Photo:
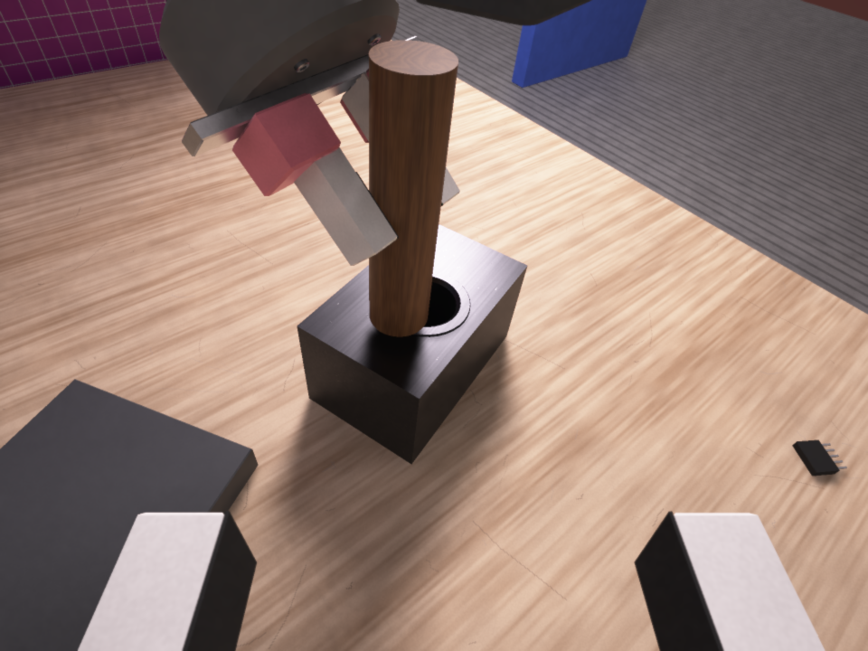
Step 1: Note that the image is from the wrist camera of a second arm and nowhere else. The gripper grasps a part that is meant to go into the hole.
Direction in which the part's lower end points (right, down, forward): [-0.09, 0.67, 0.73]
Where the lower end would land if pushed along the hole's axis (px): [398, 324]
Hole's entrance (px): [424, 299]
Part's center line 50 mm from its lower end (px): [403, 226]
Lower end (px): [398, 314]
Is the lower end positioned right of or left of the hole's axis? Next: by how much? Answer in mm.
Left, 11.8 mm
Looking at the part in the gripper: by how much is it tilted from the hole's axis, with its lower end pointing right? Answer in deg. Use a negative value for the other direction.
0
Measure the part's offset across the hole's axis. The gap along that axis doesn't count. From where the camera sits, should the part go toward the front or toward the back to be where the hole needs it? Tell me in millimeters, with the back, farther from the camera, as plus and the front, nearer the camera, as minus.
+17.7 mm
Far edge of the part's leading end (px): [400, 294]
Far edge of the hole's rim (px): [425, 277]
